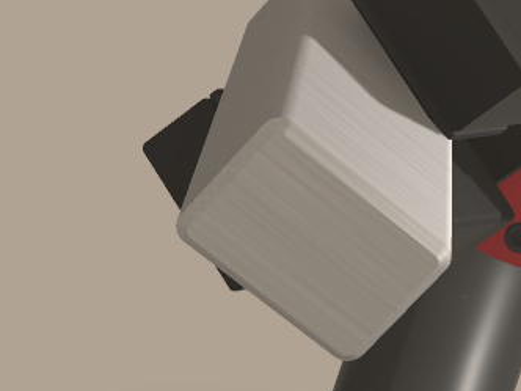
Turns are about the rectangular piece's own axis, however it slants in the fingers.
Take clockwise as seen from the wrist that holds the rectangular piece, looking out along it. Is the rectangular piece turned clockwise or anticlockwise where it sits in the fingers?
clockwise
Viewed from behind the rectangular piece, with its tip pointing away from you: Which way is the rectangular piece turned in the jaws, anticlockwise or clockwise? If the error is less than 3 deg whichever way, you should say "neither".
clockwise
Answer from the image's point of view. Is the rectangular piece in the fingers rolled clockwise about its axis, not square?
no
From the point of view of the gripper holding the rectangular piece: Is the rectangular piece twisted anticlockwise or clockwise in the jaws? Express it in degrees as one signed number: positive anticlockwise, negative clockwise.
-10
